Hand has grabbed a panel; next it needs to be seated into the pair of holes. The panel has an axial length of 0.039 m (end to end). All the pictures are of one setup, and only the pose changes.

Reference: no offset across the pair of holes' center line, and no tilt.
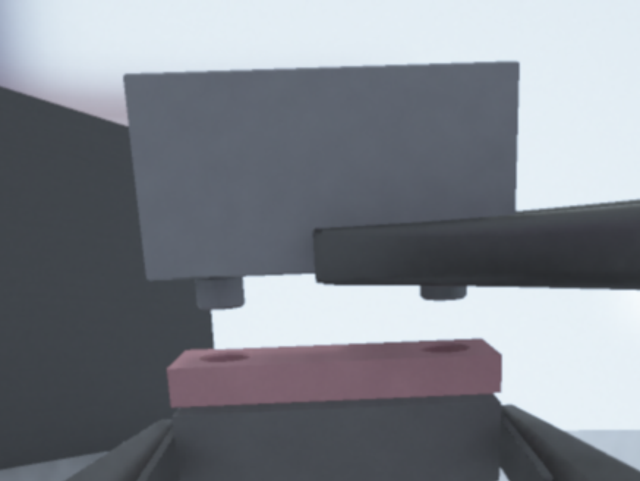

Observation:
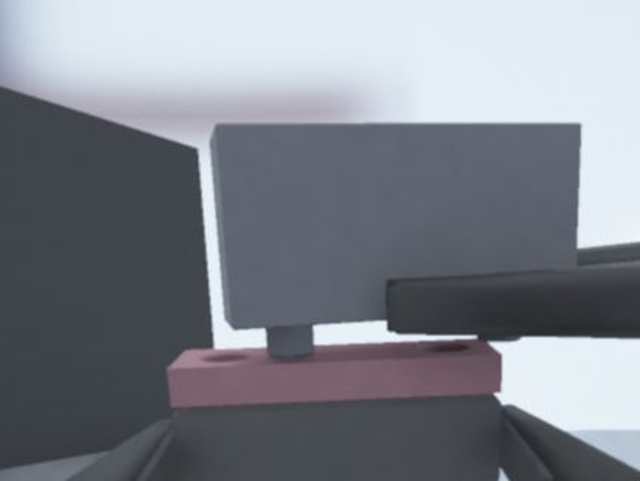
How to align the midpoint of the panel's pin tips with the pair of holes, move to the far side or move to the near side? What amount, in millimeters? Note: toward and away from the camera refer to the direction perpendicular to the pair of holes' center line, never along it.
0.4 mm to the near side
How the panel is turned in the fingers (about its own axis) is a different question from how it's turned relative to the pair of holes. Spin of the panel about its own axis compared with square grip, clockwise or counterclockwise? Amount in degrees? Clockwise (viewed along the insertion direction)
12° counterclockwise
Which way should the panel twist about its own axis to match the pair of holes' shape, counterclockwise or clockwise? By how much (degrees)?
12° clockwise

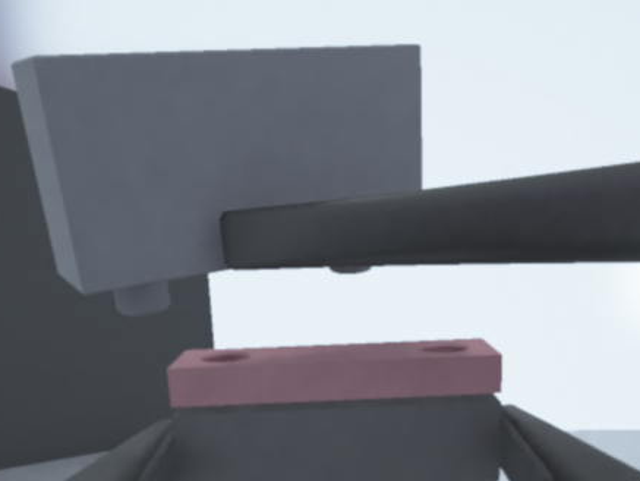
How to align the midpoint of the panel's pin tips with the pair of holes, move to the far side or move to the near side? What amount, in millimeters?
0.1 mm to the far side
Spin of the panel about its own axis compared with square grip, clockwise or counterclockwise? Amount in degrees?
29° counterclockwise
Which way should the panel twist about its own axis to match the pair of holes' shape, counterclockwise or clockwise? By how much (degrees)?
29° clockwise

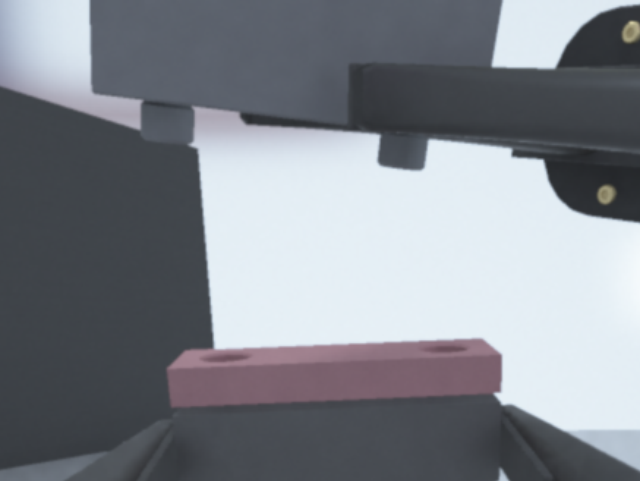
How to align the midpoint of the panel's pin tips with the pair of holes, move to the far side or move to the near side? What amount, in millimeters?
1.1 mm to the near side
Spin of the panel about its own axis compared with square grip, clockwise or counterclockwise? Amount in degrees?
26° clockwise
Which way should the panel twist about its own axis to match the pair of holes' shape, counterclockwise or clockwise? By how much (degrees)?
9° clockwise

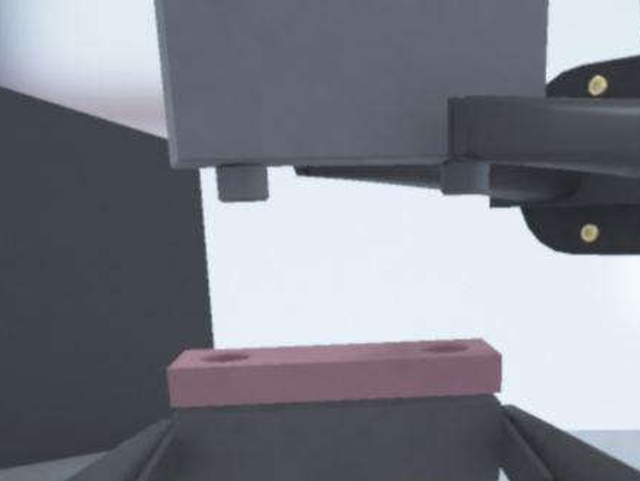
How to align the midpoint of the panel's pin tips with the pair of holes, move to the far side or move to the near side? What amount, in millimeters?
0.1 mm to the near side
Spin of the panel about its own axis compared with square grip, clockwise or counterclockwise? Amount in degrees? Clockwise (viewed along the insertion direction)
29° clockwise
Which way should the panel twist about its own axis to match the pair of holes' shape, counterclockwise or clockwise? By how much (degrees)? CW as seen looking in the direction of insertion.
15° clockwise

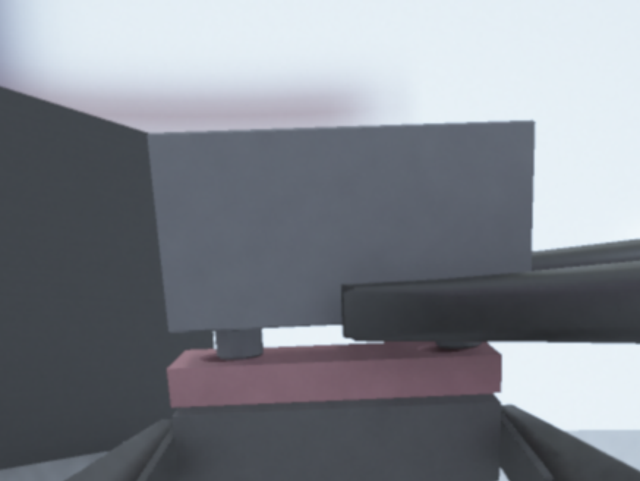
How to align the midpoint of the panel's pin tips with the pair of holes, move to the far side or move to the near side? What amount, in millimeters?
0.8 mm to the far side
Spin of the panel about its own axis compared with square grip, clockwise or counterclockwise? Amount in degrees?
5° clockwise
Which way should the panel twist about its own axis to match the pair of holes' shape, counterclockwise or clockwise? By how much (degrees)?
1° clockwise

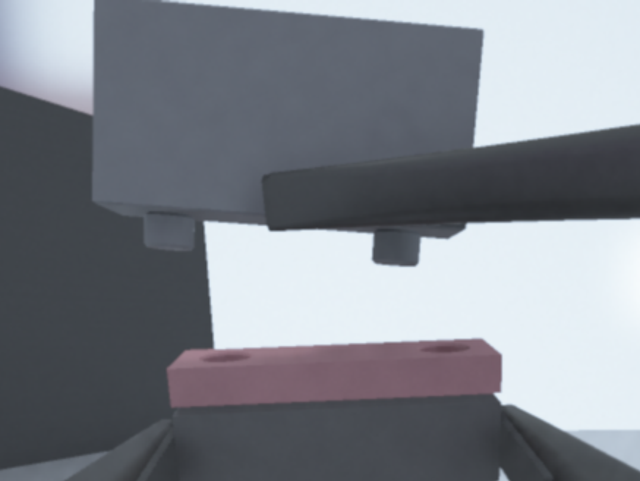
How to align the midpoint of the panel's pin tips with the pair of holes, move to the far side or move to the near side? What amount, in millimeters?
0.9 mm to the near side
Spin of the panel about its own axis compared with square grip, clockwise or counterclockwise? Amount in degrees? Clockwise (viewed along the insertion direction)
0°
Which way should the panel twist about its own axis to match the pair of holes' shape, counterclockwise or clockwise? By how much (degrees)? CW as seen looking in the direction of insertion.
0°

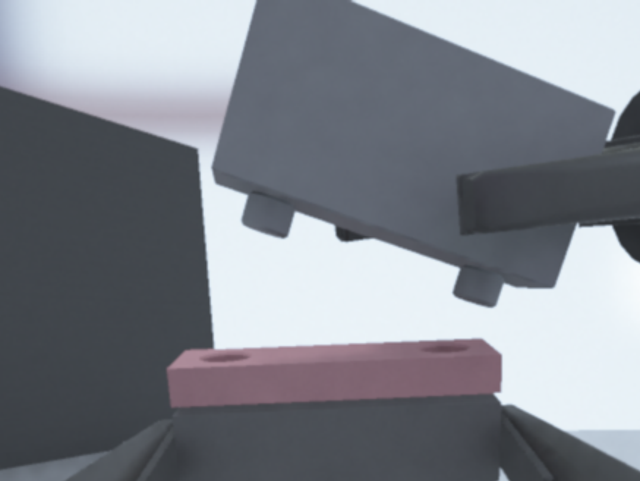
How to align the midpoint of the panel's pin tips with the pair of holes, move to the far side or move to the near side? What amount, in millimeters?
0.9 mm to the near side
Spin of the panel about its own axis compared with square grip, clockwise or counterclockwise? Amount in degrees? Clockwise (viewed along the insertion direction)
25° clockwise
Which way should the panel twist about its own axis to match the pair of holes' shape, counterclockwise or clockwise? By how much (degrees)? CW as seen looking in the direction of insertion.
6° clockwise
